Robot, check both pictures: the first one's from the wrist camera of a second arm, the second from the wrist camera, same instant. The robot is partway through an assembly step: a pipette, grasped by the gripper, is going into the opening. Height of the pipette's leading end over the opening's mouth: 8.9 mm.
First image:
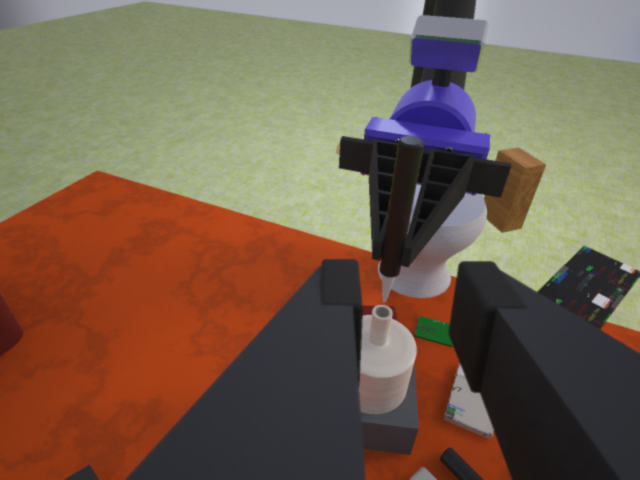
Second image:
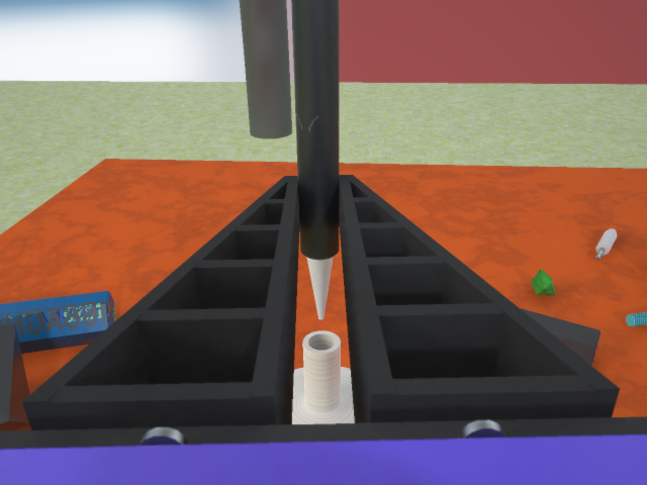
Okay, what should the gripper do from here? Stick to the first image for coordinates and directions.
It's lined up and straight, so guide it straight in.
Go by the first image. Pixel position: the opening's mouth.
(382, 312)
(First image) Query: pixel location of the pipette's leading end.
(384, 301)
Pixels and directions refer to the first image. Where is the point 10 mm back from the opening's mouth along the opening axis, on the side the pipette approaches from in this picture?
(384, 300)
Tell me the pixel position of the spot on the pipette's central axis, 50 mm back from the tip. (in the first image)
(396, 231)
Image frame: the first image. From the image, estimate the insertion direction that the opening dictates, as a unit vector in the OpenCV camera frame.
[-0.03, 0.79, 0.61]
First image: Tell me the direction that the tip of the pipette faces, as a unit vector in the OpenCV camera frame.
[-0.03, 0.79, 0.61]
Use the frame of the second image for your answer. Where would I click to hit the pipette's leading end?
(321, 318)
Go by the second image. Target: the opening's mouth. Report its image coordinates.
(321, 341)
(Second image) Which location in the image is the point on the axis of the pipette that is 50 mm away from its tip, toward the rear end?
(318, 162)
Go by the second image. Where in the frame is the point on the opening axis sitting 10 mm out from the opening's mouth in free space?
(321, 315)
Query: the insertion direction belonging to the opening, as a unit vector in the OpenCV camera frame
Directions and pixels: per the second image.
[0.01, 0.89, 0.45]
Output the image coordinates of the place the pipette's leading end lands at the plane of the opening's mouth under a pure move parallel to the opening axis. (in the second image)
(321, 341)
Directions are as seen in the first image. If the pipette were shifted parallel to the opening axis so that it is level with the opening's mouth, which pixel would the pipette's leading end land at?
(382, 312)
